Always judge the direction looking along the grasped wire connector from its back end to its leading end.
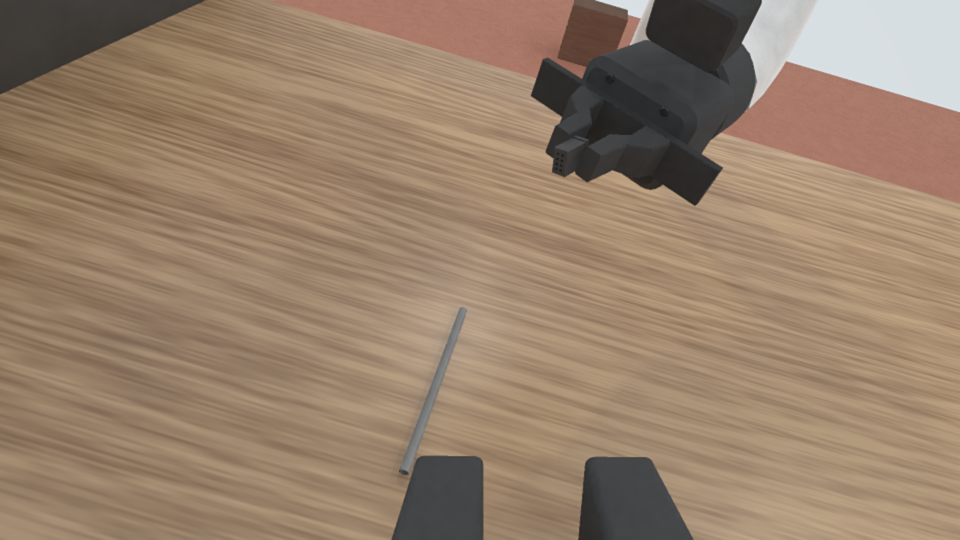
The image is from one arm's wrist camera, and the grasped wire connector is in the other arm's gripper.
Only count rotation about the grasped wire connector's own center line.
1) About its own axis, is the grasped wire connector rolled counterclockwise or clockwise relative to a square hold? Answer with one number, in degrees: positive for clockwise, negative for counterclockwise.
16
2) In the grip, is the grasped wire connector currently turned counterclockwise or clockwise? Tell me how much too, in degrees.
16° clockwise
